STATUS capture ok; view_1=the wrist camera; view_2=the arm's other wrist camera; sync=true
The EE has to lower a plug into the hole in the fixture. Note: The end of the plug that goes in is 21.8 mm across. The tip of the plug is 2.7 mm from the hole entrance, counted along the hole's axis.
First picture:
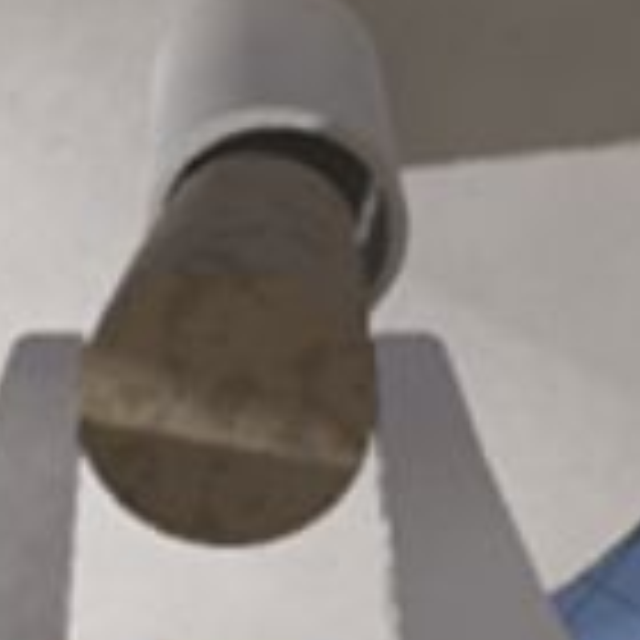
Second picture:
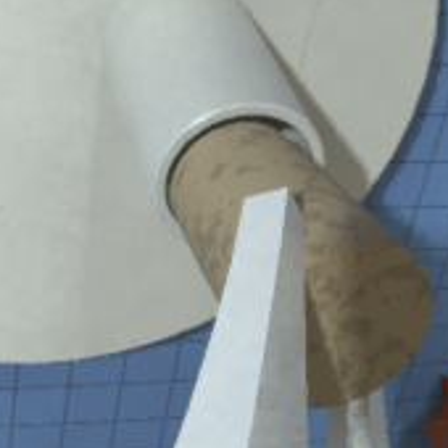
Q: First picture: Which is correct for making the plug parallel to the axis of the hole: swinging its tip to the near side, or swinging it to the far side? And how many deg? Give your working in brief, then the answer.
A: If it were straight, the plug would be seen about 26° from end-on
It's seen about 19° from end-on
Its rear end leans 26 - 19 = 7° to the near side, so its tip points to the far side
Final answer: 7° to the near side

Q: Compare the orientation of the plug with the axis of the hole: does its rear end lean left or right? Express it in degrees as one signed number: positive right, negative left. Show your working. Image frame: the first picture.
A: Tip at (257, 253)
30 mm back along its center line: (230, 373)
If it were straight, that would be at (262, 419)
The difference has a component of 29.4 px left
At about 12.56 px/mm, that's 29.4 / 12.56 = 2.3 mm
Its rear end leans asin(2.3 / 30) = 4° that way, so its tip points right
Final answer: -4

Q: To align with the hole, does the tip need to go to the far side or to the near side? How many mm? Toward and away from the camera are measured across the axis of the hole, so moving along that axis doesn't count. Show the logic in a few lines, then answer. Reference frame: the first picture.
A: The first picture: tip at (257, 253), hole at (274, 233)
The second picture: tip at (235, 185), hole at (240, 179)
Let g be the gap along the axis, d the offset away from the first picture's camera, and s the offset to the right in the first picture
s ≈ -1.8 mm
In the first picture it looks 1.8 mm out along the axis: 0.43 g + 0.9 d + 0.01 s = 1.8
In the second picture it looks 0.4 mm out along the axis: 0.64 g + 0.07 d + 0.77 s = 0.4
Solving: g = 2.7 mm, d = 0.7 mm
Final answer: 0.7 mm to the near side

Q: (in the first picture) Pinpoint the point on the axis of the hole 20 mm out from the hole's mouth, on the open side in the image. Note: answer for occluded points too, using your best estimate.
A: (280, 333)

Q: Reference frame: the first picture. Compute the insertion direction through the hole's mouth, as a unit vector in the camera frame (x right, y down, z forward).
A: [0.00, -0.34, 0.94]

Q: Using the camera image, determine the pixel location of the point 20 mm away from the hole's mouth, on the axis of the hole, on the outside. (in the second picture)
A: (281, 267)

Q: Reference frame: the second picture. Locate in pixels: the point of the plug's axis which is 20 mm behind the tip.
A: (290, 256)

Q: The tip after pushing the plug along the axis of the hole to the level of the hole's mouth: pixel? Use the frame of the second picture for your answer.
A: (230, 174)

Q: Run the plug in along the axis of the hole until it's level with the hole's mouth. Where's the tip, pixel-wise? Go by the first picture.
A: (256, 240)

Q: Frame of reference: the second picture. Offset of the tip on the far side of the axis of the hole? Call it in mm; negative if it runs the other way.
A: -1.7

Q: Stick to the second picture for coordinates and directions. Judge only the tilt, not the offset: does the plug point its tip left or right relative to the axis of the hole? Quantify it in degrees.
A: 7° left

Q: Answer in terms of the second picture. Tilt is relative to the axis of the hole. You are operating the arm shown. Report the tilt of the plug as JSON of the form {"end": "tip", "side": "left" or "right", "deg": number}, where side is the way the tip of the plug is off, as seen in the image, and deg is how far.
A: {"end": "tip", "side": "left", "deg": 7}

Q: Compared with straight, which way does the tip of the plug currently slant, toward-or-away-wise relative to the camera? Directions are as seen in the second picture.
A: Away from the camera

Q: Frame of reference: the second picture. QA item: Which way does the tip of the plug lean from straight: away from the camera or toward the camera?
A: The tip leans 5° away from the camera.
